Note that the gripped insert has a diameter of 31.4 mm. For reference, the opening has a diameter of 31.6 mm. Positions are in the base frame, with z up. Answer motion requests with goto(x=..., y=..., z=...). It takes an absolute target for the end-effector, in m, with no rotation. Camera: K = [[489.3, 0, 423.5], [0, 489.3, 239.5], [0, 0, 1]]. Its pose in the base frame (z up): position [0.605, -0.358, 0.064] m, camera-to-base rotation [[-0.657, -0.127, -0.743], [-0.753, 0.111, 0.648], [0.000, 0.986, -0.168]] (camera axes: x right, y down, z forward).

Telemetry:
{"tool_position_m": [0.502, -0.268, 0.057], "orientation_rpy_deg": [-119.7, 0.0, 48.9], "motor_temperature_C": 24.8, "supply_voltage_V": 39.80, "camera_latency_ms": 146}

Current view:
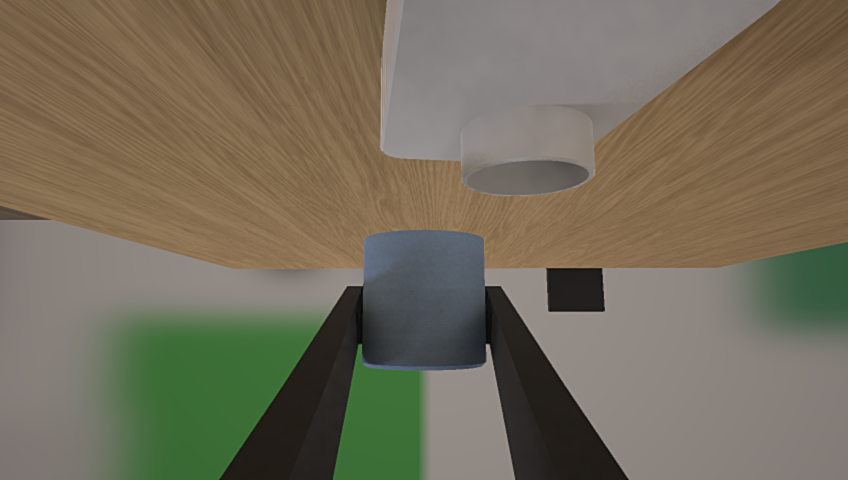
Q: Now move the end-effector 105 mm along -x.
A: goto(x=0.397, y=-0.268, z=0.057)

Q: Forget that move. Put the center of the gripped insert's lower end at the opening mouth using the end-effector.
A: goto(x=0.486, y=-0.290, z=0.041)
